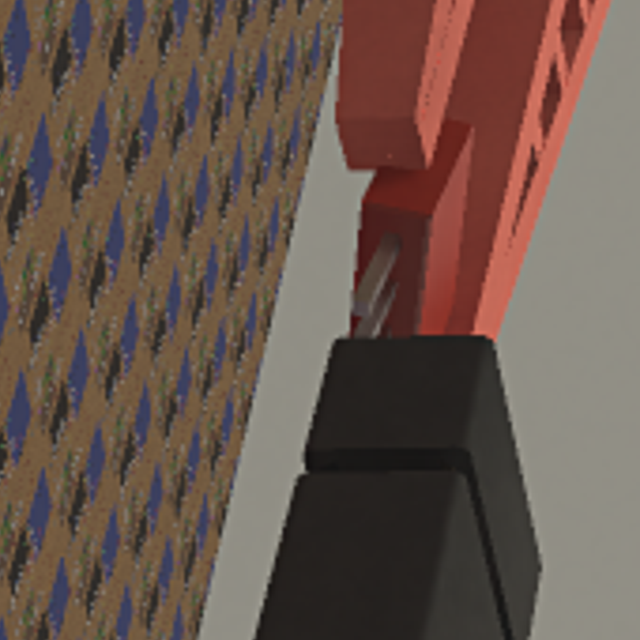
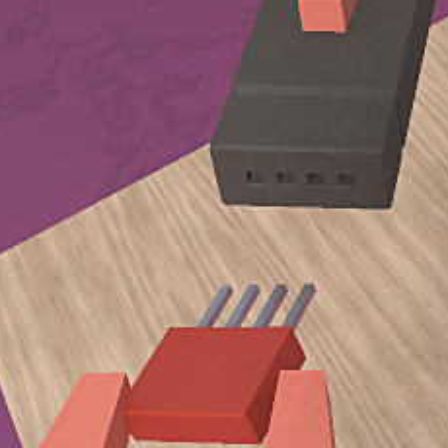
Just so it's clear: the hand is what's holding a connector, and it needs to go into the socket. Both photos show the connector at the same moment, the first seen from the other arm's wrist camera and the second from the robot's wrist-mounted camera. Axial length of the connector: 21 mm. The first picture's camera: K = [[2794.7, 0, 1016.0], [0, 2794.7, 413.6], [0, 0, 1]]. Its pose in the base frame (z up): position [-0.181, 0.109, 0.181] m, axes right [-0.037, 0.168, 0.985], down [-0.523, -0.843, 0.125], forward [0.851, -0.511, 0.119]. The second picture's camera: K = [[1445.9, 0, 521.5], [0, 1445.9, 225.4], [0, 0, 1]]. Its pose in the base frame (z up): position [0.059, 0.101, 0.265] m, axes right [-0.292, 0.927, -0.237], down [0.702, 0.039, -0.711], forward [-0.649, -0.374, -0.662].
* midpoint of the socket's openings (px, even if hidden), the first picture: (442, 455)
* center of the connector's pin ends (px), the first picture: (353, 379)
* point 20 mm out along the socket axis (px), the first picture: (490, 232)
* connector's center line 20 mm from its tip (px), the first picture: (427, 218)
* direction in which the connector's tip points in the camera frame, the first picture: [-0.05, 0.55, -0.83]
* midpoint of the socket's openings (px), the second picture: (300, 180)
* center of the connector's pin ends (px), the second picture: (268, 287)
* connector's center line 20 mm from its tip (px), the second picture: (191, 421)
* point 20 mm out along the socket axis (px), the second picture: (263, 311)
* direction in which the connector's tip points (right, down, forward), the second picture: [0.26, -0.64, 0.72]
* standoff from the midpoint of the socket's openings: 9.6 mm
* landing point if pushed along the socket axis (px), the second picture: (285, 227)
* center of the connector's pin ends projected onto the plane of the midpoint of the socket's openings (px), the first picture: (324, 490)

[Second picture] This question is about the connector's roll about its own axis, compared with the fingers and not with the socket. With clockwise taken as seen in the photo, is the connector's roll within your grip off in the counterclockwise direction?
Yes

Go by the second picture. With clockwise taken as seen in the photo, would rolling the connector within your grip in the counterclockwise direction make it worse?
Yes

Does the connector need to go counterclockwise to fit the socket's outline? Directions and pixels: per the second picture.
No

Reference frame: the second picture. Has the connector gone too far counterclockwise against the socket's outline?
Yes

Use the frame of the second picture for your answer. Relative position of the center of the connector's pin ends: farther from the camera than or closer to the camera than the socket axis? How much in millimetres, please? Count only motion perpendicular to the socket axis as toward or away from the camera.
farther, 8.0 mm

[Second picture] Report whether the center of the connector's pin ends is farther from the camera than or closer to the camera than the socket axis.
farther

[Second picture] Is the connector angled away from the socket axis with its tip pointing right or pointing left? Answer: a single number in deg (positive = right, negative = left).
11

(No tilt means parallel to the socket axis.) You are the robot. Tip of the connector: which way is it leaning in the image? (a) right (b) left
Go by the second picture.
a

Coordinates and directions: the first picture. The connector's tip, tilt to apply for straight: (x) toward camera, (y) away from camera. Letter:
y

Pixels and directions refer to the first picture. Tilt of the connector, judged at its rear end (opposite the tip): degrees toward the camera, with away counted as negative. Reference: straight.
-9°

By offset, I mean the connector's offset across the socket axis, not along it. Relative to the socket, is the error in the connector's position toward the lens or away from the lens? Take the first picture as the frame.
Away from the lens

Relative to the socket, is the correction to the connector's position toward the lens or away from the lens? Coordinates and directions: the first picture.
Toward the lens

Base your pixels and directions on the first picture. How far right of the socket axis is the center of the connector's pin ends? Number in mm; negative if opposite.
-6.1

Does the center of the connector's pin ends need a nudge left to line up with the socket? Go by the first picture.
no

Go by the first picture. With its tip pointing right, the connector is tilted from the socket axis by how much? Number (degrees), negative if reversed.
-6

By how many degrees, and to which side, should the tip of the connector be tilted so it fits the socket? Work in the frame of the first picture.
6° to the right
